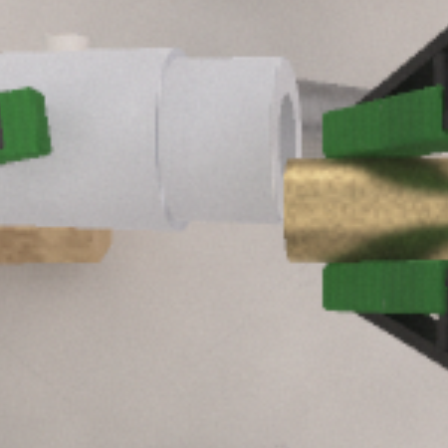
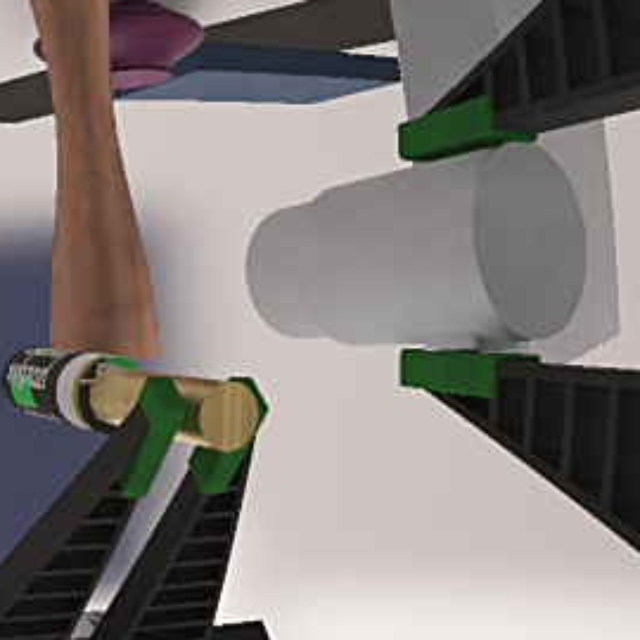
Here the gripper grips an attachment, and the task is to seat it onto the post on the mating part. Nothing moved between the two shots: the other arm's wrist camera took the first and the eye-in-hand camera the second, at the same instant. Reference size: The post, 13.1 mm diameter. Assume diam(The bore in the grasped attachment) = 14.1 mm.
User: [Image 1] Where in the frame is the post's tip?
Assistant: [290, 210]
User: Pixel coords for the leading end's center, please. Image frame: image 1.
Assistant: [287, 141]
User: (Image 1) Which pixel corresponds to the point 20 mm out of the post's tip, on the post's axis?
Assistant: [142, 210]
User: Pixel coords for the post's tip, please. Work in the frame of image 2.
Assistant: [229, 416]
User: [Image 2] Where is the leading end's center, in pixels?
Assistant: [296, 272]
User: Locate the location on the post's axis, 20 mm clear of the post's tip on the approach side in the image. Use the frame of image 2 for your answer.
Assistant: [289, 427]
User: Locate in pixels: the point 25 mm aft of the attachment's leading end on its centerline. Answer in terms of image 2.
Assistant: [384, 260]
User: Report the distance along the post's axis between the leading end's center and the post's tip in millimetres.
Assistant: 3.9 mm
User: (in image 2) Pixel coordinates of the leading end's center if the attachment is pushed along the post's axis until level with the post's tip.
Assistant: [285, 273]
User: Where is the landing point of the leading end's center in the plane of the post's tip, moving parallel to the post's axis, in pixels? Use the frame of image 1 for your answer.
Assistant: [312, 140]
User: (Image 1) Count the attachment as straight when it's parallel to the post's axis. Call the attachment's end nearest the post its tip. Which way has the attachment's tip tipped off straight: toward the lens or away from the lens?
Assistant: Toward the lens, by 3°.
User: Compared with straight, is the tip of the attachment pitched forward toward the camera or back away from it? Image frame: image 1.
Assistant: The tip is pitched forward toward the camera.
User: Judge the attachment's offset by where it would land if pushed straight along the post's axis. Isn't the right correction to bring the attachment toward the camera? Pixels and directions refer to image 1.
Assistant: Yes
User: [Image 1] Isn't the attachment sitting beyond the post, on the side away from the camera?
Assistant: Yes
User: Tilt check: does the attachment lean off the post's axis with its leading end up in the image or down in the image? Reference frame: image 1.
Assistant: down
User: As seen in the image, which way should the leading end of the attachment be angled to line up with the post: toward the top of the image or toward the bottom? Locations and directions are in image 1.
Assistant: top
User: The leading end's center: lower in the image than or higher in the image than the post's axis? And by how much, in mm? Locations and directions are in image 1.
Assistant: 9.3 mm higher
